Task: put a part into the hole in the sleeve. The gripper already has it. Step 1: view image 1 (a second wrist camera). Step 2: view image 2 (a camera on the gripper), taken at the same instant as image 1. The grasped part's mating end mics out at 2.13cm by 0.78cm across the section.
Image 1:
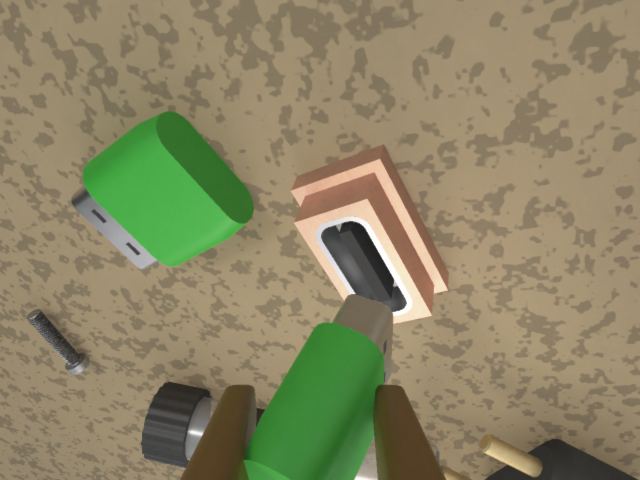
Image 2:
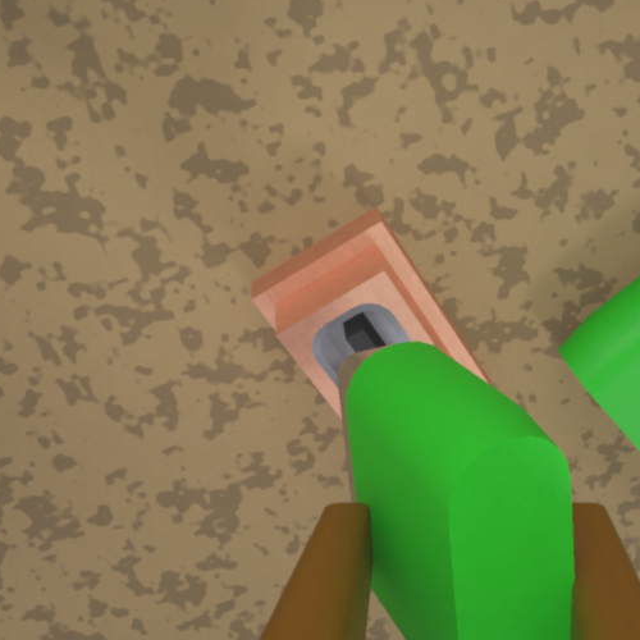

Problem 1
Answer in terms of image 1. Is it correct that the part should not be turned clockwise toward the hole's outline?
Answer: Yes
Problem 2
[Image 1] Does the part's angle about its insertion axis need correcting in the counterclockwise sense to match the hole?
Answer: Yes.
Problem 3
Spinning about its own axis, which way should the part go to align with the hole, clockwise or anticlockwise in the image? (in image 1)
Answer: It should go anticlockwise.
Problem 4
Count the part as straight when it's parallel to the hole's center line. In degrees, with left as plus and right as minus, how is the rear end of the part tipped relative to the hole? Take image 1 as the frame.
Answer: +14°
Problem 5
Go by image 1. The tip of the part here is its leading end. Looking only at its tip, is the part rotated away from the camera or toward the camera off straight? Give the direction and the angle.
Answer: Toward the camera, 11°
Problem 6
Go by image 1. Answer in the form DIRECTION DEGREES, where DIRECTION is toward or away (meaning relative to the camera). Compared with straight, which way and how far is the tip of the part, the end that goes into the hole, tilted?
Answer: toward 11
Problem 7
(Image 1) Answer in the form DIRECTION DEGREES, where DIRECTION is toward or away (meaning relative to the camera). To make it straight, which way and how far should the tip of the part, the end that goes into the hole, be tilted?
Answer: away 11
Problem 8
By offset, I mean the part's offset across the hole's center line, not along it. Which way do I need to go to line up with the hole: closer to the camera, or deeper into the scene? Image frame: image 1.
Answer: Closer to the camera.
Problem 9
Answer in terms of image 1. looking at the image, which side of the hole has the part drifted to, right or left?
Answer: right
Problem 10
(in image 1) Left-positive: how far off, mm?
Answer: -3.1 mm
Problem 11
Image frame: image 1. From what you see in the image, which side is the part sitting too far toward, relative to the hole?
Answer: The right
